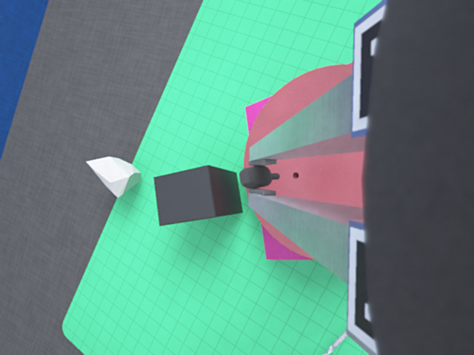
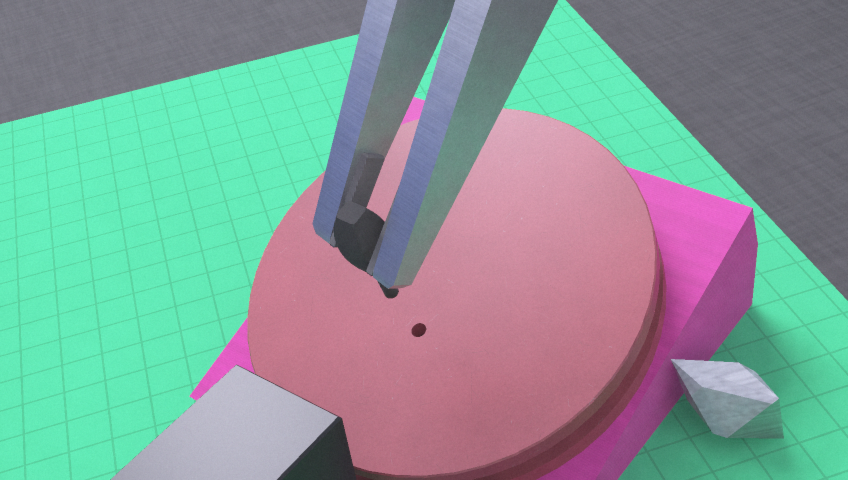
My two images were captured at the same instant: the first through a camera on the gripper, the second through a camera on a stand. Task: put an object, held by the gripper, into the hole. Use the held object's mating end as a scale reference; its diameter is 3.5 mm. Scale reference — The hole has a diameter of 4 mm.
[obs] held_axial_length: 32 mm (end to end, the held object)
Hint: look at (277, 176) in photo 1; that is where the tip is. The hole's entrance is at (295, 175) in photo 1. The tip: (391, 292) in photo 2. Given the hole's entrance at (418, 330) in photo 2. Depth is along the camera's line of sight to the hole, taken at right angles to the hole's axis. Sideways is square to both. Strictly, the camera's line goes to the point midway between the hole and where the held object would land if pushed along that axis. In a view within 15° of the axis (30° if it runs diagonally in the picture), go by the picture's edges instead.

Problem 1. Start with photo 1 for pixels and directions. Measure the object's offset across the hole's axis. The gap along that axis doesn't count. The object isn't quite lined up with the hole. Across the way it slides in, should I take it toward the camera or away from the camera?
toward

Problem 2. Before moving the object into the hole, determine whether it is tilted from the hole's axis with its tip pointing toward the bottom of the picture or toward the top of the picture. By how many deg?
Up, 2°

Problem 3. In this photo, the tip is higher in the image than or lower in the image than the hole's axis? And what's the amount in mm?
Lower, 0.9 mm

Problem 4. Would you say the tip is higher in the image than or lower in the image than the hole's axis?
Lower

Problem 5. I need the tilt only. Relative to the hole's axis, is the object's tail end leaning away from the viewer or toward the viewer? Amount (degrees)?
Toward, 4°

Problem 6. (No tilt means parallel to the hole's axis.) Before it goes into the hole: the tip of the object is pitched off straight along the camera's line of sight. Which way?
Away from the lens
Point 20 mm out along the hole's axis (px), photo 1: (278, 174)
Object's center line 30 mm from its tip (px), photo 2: (354, 218)
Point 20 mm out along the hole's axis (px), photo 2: (392, 289)
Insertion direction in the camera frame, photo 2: [0.31, 0.54, 0.78]
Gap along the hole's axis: 20.6 mm
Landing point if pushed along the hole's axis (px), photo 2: (419, 333)
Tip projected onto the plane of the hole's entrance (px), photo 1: (294, 176)

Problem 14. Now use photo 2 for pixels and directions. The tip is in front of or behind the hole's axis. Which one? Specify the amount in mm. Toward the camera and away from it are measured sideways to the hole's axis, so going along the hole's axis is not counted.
In front, 1.0 mm

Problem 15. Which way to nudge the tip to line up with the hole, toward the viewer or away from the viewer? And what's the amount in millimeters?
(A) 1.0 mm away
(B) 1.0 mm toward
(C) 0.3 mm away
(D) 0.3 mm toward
A
